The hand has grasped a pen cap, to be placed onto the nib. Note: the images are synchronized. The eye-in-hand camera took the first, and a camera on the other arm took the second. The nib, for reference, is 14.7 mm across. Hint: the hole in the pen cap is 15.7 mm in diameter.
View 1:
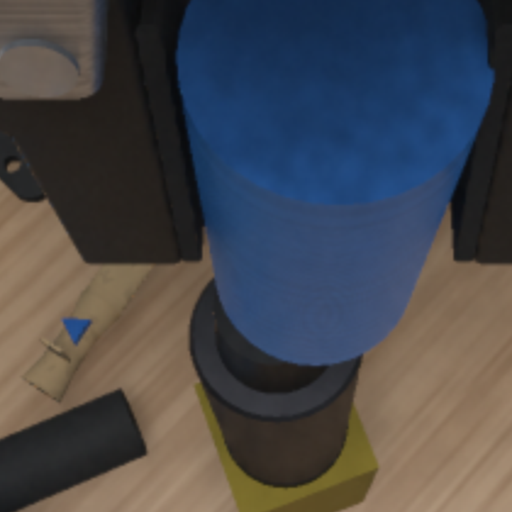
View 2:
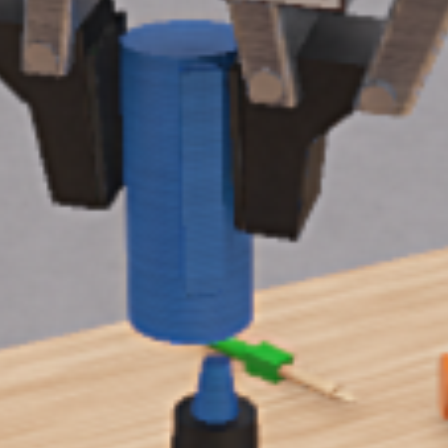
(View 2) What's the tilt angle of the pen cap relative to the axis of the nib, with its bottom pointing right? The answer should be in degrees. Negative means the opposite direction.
1

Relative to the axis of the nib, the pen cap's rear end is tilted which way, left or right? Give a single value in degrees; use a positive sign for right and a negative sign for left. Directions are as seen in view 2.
-1

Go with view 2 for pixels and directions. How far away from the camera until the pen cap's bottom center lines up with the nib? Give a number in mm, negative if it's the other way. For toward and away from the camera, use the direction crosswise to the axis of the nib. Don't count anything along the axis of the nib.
-1.7

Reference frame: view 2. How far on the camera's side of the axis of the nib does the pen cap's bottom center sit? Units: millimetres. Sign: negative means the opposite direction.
-1.7

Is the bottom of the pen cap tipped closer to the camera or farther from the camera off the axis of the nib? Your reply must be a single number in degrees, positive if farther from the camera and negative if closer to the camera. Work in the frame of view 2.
0

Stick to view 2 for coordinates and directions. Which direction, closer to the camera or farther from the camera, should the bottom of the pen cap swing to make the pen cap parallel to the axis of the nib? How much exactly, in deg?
0 degrees

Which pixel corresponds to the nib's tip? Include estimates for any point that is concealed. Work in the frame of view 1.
[272, 282]

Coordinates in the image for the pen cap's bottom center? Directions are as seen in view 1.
[314, 268]

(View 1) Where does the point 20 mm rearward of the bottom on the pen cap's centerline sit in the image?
[322, 196]

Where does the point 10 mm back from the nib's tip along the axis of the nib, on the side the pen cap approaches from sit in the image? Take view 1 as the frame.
[269, 252]

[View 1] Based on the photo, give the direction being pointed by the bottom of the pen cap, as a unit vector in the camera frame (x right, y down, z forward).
[-0.04, 0.31, 0.95]

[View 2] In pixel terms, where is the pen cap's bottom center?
[190, 318]

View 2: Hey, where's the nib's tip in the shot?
[216, 360]

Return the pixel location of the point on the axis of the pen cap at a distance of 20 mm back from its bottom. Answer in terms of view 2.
[188, 196]

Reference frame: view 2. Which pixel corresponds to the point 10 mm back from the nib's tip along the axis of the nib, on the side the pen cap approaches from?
[216, 301]

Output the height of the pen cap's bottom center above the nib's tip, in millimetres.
6.4

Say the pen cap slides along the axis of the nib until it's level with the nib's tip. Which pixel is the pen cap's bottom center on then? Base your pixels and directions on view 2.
[190, 355]

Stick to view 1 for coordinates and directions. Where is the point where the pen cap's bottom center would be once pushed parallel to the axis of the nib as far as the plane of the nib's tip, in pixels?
[314, 286]

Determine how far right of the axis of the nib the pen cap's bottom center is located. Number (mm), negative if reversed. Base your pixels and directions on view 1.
4.2

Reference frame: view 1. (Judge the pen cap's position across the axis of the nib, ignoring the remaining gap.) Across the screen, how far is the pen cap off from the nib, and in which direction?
4.2 mm to the right
